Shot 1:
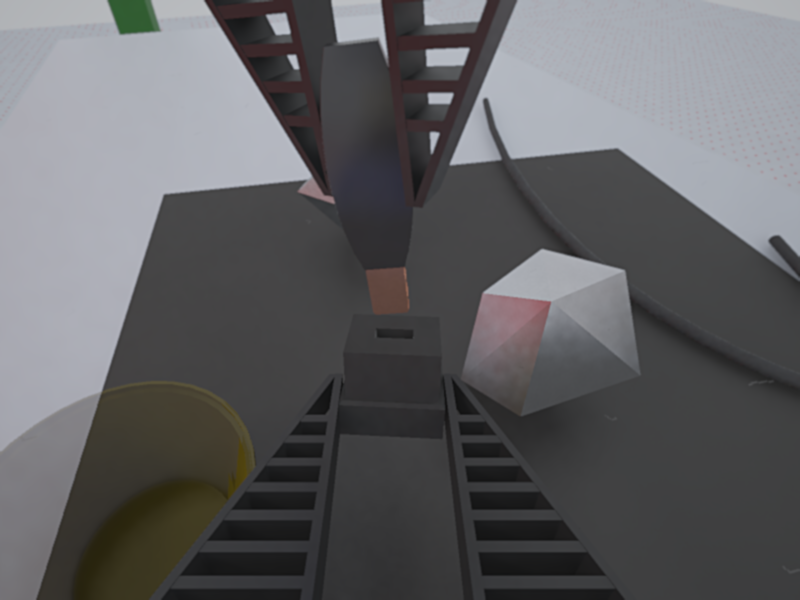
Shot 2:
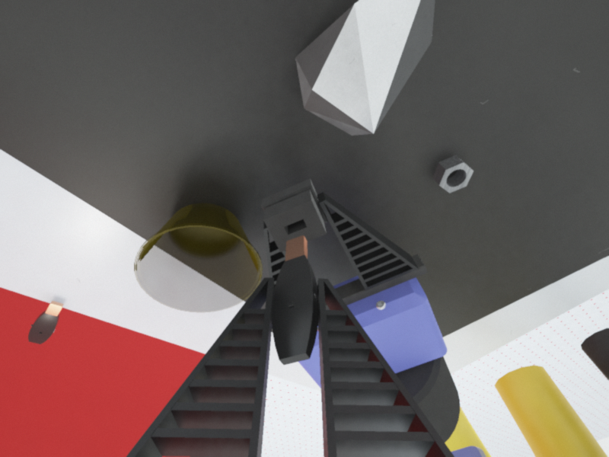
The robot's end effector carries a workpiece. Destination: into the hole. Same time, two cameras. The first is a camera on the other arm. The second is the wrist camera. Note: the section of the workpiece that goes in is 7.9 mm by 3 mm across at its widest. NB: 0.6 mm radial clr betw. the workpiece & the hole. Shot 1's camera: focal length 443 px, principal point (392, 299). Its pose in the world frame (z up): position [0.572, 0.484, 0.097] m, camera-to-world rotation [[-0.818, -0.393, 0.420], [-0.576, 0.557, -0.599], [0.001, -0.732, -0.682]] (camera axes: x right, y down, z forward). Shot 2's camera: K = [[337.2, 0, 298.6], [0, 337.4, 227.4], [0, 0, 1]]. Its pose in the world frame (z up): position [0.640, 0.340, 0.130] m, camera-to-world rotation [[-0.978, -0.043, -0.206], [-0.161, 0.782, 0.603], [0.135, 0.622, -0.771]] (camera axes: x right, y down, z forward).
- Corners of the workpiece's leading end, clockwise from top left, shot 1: (376, 306), (407, 304), (407, 312), (375, 314)
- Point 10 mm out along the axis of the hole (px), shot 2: (295, 237)
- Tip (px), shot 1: (391, 309)
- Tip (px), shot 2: (296, 240)
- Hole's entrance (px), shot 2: (295, 227)
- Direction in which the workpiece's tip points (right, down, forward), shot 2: [0.01, -0.61, 0.80]
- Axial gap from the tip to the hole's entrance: 8 mm
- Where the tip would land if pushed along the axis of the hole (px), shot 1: (391, 338)
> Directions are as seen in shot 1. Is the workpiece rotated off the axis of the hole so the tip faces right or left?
Right
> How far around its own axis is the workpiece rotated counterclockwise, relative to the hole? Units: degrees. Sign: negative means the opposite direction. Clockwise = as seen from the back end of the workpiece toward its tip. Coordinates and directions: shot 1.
1
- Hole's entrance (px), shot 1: (394, 333)
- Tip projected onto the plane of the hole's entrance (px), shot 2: (296, 231)
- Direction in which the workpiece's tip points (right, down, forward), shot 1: [0.11, 0.78, 0.61]
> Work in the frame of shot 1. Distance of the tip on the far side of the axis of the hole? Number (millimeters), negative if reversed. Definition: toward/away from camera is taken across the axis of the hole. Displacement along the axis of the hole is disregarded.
-2
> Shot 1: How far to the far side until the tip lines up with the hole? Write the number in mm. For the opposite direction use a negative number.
2
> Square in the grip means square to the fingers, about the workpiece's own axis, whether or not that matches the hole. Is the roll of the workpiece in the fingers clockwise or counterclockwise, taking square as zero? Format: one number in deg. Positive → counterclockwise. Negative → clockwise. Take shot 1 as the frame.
25
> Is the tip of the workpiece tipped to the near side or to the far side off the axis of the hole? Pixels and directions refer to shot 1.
Far side
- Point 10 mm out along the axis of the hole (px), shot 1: (394, 296)
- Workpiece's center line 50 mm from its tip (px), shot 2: (294, 350)
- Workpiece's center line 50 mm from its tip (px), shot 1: (354, 62)
